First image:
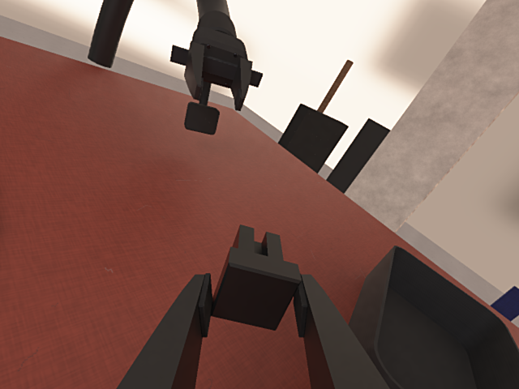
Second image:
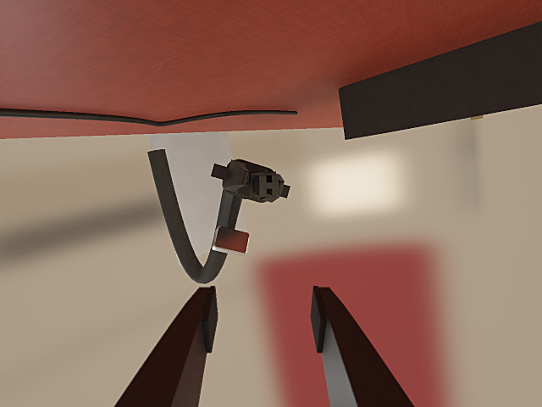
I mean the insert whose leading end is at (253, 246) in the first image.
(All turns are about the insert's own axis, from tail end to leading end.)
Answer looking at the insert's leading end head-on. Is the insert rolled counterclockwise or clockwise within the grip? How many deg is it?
Counterclockwise, 18 deg

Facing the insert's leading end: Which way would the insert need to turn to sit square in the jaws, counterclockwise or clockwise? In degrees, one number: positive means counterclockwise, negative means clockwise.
-18

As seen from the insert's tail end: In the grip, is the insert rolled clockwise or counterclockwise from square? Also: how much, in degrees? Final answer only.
Clockwise, 18 deg

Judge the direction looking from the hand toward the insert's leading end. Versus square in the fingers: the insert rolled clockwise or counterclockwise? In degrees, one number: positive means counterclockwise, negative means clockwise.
-18

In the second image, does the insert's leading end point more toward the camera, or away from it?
Toward
